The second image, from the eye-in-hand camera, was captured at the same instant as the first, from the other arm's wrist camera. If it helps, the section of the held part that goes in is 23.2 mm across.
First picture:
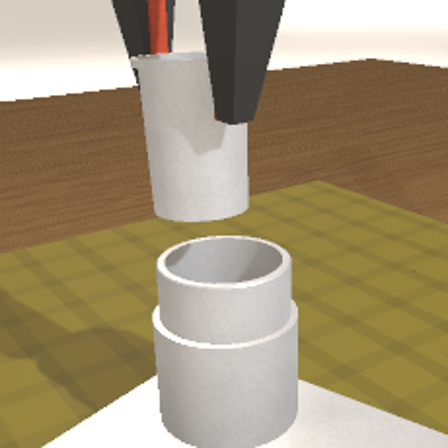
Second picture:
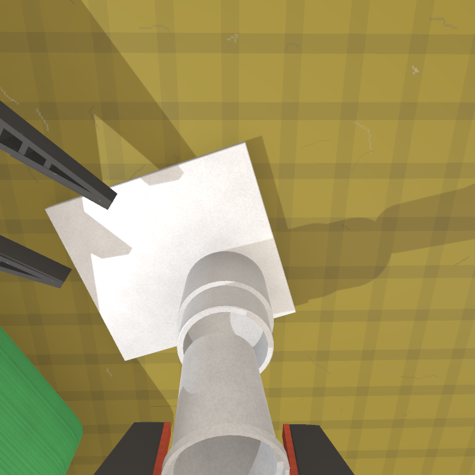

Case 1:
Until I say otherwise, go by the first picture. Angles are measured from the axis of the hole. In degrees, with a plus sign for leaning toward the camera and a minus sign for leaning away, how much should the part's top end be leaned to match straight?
+3°
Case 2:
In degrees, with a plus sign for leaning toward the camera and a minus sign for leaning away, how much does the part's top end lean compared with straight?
-3°
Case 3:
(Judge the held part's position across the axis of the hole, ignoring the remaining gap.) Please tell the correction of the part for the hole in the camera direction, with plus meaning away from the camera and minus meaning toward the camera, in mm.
+5.2 mm
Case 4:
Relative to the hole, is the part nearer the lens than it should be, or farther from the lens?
Nearer
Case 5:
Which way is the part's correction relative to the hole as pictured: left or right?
Right
